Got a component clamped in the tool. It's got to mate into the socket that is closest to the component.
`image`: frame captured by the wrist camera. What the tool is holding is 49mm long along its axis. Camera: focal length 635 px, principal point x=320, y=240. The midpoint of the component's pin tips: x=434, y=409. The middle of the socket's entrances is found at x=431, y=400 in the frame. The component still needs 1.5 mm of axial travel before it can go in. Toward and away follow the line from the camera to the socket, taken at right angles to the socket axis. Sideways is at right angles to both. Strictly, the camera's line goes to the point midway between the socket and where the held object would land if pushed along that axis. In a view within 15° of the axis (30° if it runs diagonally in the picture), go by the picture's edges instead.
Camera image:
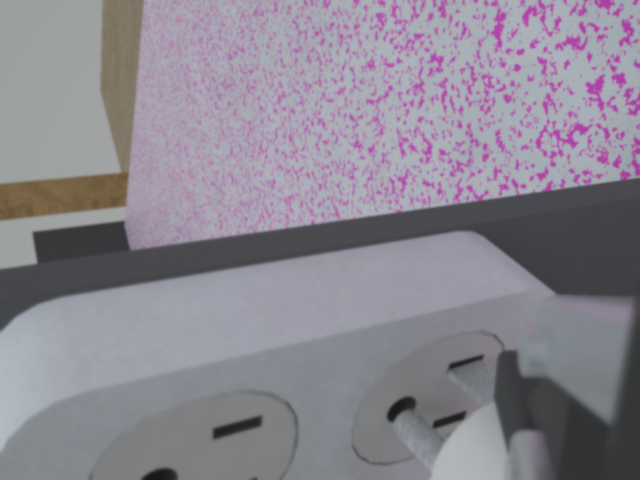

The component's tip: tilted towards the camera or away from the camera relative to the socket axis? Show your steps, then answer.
Tip at x=434, y=409
10 mm back along its center line: x=475, y=447
If it were straight, that would be at x=473, y=456
The difference has a component of 4.7 px towards the camera
At about 3.23 px/mm, that's 4.7 / 3.23 = 1.5 mm
Its rear end leans asin(1.5 / 10) = 9° that way, so its tip points away from the camera
So: away
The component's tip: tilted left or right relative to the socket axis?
left
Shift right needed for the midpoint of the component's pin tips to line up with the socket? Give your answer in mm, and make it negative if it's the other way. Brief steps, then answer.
Tip at x=434, y=409, socket at x=431, y=400
Gap along the axis ≈ 1.5 mm
Pushed straight in, it lands at x=429, y=403
Its miss has a component of 3.6 px left
Scale that way ≈ 6.14 px/mm
Offset = 3.6 / 6.14 = 0.6 mm
So: 0.6
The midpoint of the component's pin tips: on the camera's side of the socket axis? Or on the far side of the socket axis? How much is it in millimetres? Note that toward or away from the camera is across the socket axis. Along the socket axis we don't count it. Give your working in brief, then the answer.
Tip at x=434, y=409, socket at x=431, y=400
Gap along the axis ≈ 1.5 mm
Pushed straight in, it lands at x=429, y=403
Its miss has a component of 1.0 px away from the camera
Scale that way ≈ 3.37 px/mm
Offset = 1.0 / 3.37 = 0.3 mm
So: 0.3 mm to the far side
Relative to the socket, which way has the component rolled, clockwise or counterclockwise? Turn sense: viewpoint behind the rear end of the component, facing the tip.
counterclockwise
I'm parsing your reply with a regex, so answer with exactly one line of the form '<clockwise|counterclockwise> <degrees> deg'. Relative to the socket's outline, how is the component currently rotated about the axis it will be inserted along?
counterclockwise 3 deg
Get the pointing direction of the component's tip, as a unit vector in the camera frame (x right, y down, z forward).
[-0.45, -0.33, 0.83]
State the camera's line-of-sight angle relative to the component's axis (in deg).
51
